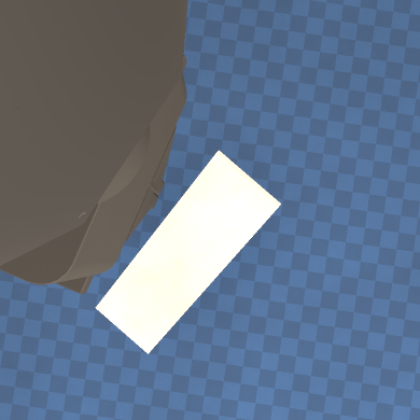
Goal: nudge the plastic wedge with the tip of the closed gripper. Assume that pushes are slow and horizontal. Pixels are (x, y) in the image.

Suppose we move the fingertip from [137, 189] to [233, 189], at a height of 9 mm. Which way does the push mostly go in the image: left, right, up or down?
right

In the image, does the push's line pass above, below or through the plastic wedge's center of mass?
Above it

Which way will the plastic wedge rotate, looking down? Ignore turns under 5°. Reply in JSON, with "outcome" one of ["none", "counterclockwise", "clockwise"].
{"outcome": "clockwise"}
